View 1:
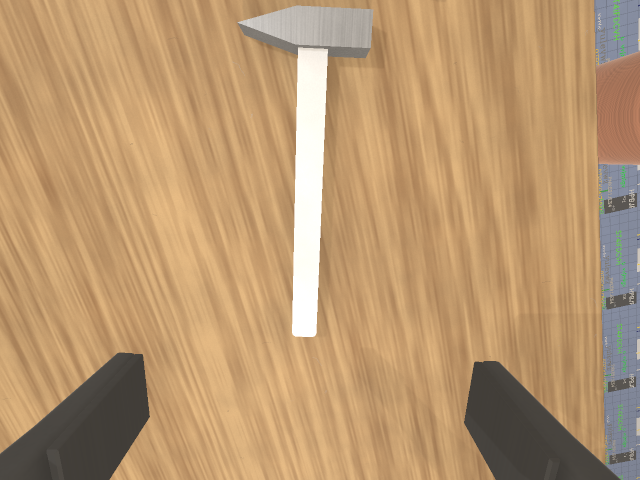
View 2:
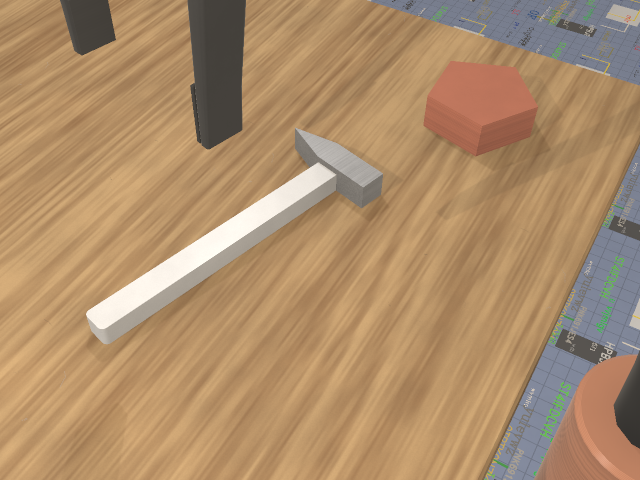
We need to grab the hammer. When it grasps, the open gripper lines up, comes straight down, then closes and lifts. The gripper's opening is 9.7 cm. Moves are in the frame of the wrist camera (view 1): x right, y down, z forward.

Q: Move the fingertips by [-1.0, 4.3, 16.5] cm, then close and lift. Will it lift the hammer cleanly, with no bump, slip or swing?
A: No.

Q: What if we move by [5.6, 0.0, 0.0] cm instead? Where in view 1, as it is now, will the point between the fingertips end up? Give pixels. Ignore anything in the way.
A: [494, 389]

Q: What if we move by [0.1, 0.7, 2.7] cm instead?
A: [314, 375]

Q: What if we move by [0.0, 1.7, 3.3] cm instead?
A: [311, 392]

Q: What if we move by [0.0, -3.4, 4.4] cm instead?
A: [312, 266]
